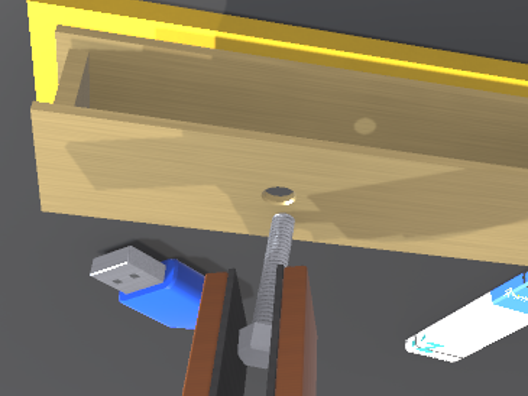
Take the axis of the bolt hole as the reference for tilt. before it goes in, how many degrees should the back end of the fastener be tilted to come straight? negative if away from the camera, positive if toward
-6°

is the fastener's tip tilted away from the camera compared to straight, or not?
yes

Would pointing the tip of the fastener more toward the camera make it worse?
No

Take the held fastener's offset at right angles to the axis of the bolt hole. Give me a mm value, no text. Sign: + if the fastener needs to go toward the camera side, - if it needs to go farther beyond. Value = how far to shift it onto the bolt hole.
7

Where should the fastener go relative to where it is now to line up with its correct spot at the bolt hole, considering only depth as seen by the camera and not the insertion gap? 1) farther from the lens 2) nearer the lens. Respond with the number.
2

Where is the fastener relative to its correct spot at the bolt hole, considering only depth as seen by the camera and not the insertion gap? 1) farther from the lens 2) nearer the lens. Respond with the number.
1

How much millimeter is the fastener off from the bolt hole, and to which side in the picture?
1 mm to the right

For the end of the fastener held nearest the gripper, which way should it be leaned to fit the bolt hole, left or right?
right

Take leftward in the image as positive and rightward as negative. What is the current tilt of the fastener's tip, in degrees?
-6°

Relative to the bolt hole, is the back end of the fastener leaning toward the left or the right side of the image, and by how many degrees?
Toward the left side, 6 degrees
